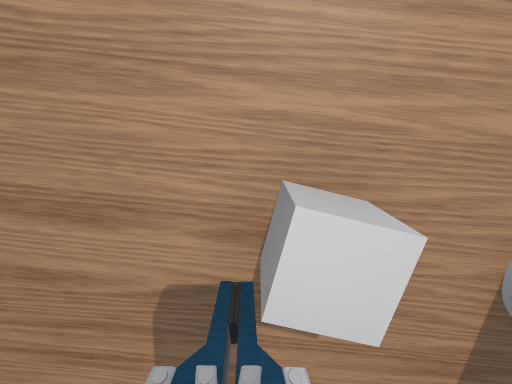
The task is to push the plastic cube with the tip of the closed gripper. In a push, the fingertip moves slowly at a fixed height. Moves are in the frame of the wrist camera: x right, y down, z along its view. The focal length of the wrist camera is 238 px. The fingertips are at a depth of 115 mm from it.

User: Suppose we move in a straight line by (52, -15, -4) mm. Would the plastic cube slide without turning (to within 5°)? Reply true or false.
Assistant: false
